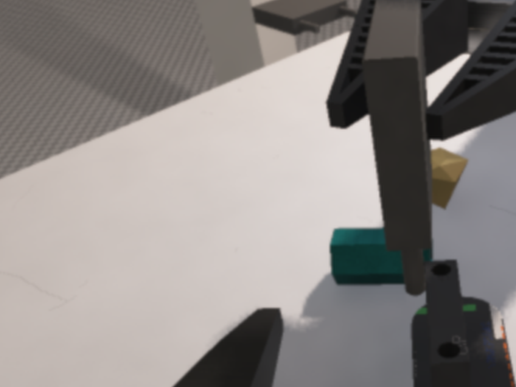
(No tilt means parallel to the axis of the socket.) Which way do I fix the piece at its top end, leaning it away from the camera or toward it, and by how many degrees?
Toward the camera, 2°
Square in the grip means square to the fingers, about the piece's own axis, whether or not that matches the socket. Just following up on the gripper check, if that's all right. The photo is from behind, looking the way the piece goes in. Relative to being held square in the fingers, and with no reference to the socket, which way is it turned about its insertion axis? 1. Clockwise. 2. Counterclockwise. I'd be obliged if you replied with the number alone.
2
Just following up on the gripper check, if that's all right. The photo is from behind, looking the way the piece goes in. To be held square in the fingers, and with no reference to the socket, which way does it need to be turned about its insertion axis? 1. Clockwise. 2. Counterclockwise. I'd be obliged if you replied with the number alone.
1
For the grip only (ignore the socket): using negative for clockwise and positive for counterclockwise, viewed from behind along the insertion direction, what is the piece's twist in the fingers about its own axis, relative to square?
24°
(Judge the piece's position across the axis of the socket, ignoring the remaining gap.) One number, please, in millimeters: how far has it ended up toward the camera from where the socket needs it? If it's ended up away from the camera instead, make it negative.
-8 mm
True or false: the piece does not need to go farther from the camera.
True
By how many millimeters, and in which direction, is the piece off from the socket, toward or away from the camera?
8 mm away from the camera
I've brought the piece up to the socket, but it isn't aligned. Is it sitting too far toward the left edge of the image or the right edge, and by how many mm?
The left edge, 6 mm
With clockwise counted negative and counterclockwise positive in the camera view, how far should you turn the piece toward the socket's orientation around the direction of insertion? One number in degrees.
+2°
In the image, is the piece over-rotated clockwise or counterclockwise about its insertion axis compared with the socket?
clockwise
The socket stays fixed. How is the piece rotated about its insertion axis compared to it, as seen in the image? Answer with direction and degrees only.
clockwise 2 degrees
